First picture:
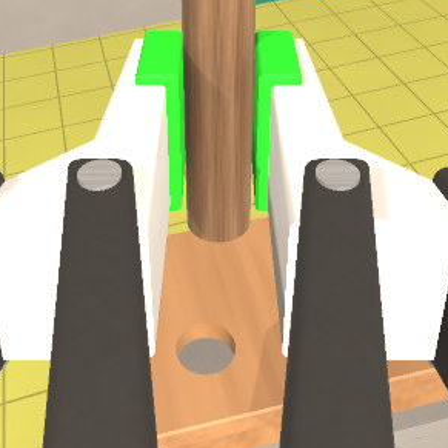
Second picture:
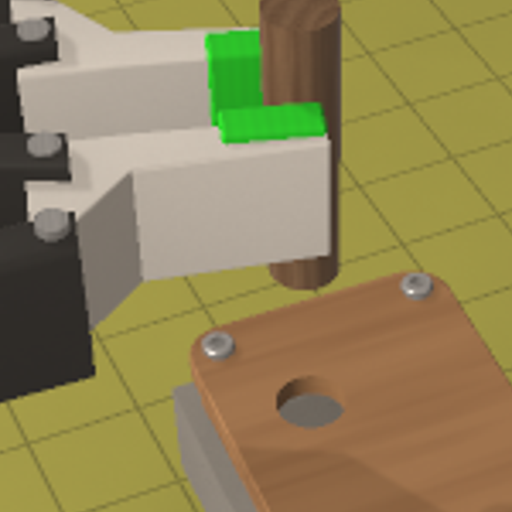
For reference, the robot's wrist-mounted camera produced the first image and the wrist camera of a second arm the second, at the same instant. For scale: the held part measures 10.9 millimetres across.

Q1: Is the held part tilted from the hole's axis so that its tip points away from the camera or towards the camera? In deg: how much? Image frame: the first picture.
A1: towards, 1.1°
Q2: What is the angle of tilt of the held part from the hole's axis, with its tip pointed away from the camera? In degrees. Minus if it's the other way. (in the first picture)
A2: -1.1
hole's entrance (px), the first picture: [205, 347]
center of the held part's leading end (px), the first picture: [218, 220]
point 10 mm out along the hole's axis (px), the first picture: [205, 311]
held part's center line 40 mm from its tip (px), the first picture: [218, 8]
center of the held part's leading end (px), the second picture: [304, 265]
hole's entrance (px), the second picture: [310, 401]
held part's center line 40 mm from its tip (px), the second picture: [300, 48]
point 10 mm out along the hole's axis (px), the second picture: [309, 359]
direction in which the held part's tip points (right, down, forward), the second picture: [-0.03, 0.60, 0.80]
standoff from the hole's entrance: 32.9 mm
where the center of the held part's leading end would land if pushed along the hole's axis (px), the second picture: [310, 412]
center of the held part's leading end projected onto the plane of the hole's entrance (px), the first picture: [218, 349]
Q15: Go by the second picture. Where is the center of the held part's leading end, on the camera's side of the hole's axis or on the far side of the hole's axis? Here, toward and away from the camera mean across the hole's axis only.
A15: camera's side
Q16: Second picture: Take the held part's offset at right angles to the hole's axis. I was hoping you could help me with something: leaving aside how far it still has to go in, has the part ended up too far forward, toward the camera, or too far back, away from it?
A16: forward
